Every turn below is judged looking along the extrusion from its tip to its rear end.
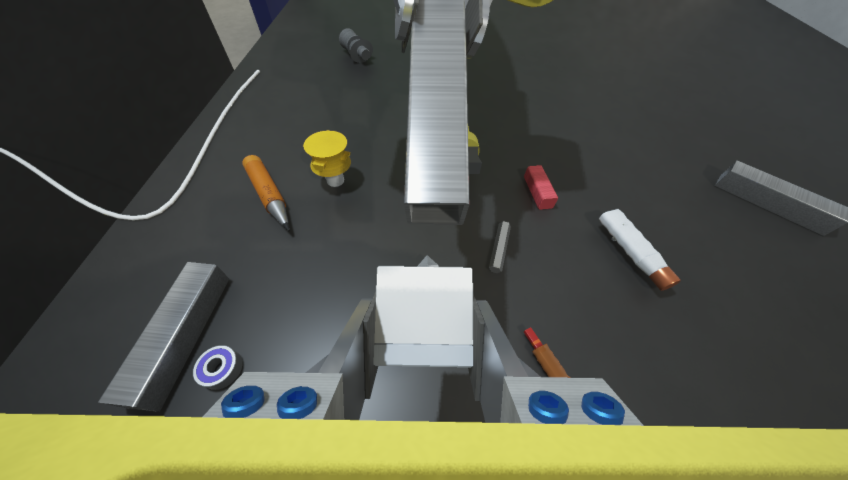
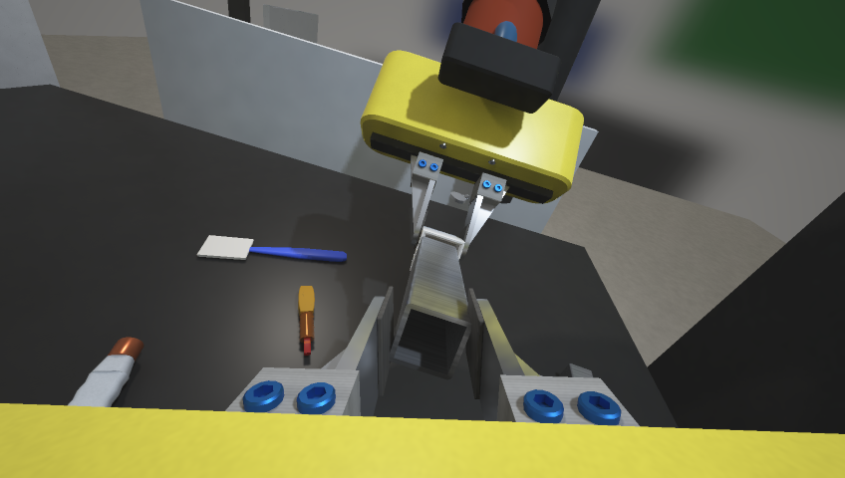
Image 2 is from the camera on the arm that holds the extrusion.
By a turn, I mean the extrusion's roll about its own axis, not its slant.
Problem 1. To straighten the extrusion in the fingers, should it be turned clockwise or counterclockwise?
Clockwise

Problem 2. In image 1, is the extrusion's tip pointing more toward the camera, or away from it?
Toward
